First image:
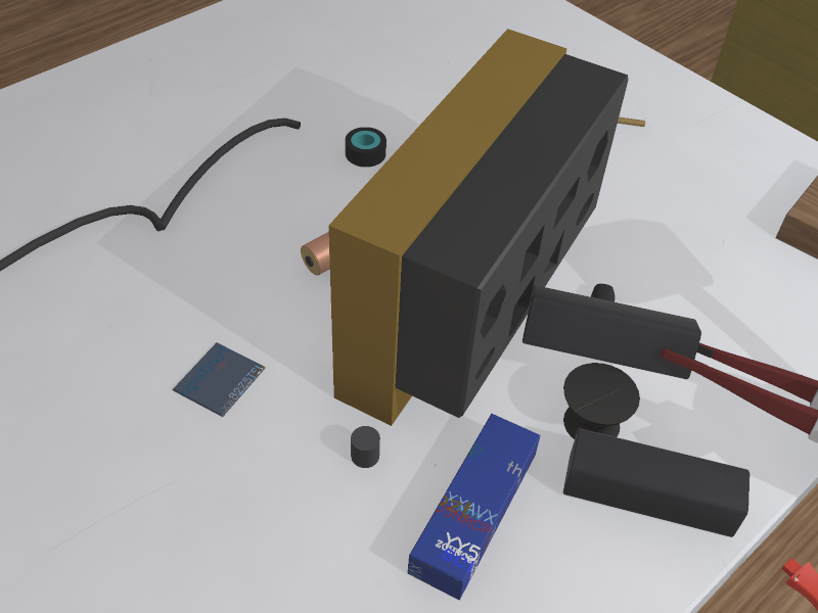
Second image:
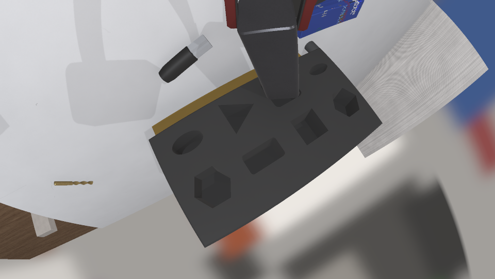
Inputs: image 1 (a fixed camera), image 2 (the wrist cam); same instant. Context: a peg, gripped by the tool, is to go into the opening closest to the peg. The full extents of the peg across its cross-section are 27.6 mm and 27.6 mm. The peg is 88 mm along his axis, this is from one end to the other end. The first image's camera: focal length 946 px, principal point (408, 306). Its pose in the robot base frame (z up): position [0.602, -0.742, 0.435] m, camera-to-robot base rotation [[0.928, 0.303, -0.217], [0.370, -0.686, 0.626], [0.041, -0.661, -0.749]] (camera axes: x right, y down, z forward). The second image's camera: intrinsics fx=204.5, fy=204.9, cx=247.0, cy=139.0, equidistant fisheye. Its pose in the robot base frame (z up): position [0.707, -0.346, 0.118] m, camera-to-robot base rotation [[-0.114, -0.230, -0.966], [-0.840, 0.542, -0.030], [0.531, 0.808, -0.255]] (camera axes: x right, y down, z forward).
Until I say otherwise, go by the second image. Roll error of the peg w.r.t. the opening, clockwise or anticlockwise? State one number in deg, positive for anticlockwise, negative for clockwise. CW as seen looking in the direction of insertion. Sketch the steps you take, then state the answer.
Across its tip, its midline runs from (267, 85) to (297, 83)
Matched to the opening, that would run from (269, 92) to (294, 75)
So it's rolled about 33° clockwise
Final answer: -33

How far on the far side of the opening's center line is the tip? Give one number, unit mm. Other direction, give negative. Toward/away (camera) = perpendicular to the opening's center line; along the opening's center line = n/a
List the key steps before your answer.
The second image: tip at (282, 84), opening at (281, 88)
The first image: tip at (528, 313), opening at (521, 306)
Let g be the gap along the axis, d the offset away from the second image's camera, and s the offset to the right in the second image
s ≈ -0.2 mm
In the second image it looks 4.2 mm out along the axis: 0.54 g + 0.84 d = 4.2
In the first image it looks 4.5 mm out along the axis: 0.98 g - 0.19 s = 4.5
Solving: g = 4.6 mm, d = 2.1 mm
Final answer: 2.1

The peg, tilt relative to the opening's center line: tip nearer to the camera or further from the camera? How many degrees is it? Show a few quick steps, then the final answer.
Tip at (282, 84)
50 mm back along its center line: (275, 51)
If it were straight, that would be at (292, 43)
The difference has a component of 10.4 px nearer to the camera
At about 1.09 px/mm, that's 10.4 / 1.09 = 9.5 mm
Its tail end leans asin(9.5 / 50) = 11° that way, so its tip points further from the camera
Final answer: 11° further

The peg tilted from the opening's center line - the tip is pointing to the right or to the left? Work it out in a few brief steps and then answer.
Tip at (282, 84)
50 mm back along its center line: (275, 51)
If it were straight, that would be at (292, 43)
The difference has a component of 14.6 px to the left
At about 1.57 px/mm, that's 14.6 / 1.57 = 9.3 mm
Its tail end leans asin(9.3 / 50) = 11° that way, so its tip points to the right
Final answer: Right
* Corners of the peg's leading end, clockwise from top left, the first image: (534, 285), (532, 296), (521, 342), (524, 329)
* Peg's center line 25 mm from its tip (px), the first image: (574, 323)
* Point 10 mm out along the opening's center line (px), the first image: (538, 314)
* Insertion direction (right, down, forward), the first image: [-0.87, -0.39, 0.30]
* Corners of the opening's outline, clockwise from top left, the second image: (258, 84), (284, 71), (303, 93), (277, 108)
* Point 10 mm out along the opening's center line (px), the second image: (282, 82)
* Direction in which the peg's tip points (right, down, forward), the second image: [0.24, 0.16, 0.96]
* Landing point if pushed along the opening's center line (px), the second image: (281, 86)
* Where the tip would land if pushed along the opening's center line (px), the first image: (520, 310)

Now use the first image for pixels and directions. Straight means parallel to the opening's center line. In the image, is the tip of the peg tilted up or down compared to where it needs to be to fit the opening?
down
